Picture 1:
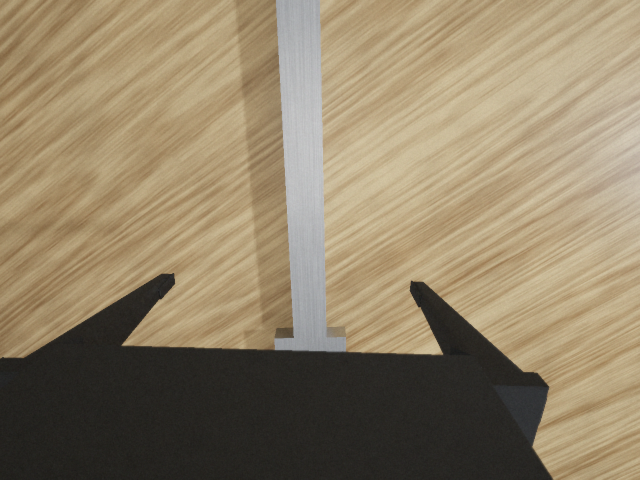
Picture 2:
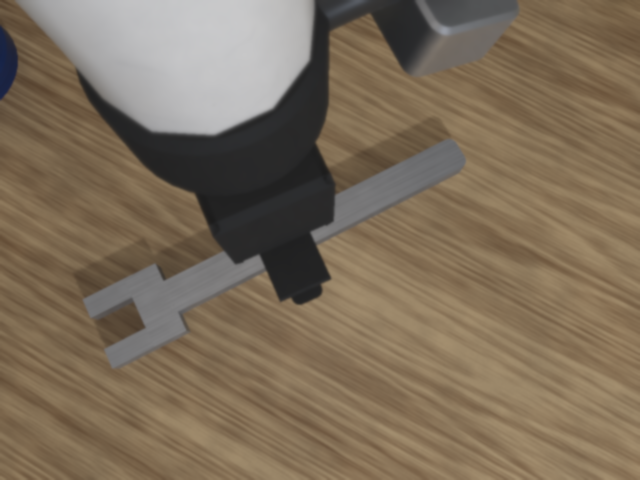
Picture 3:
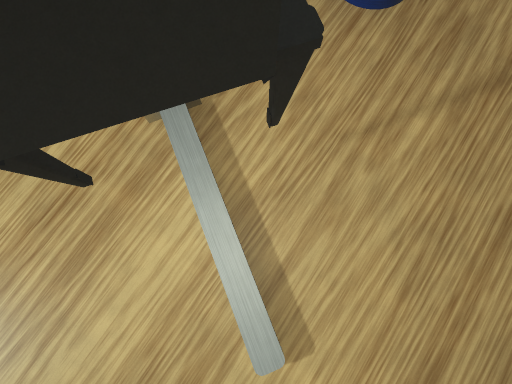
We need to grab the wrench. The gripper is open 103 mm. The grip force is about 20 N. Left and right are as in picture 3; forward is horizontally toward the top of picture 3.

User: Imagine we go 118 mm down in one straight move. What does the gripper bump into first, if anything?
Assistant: The table
